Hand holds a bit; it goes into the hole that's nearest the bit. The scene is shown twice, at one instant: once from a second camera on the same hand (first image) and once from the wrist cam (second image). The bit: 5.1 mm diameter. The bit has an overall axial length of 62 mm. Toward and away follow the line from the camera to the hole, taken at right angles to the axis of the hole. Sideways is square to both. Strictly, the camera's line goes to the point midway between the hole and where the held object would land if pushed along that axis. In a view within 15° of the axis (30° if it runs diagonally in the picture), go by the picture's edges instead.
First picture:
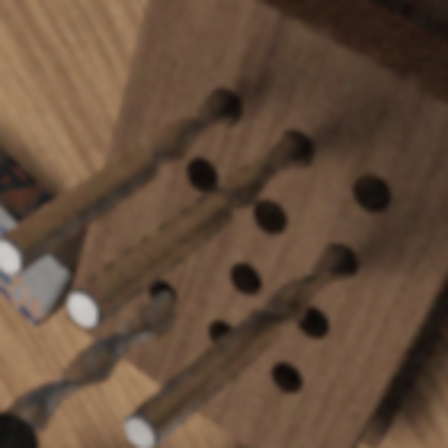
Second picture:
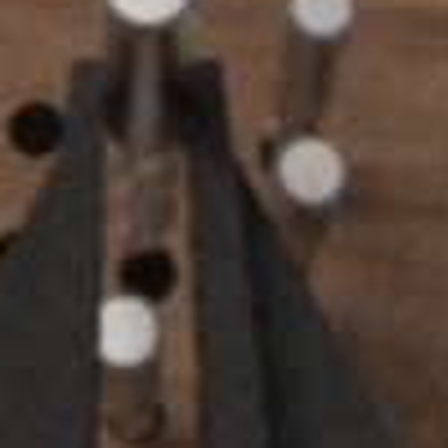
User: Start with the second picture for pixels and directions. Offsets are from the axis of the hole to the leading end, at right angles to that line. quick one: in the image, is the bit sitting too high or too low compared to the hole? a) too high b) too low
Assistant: b

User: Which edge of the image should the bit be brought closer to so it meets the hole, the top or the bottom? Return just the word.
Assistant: top

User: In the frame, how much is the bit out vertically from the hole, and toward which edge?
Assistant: 1.3 mm, toward the bottom edge
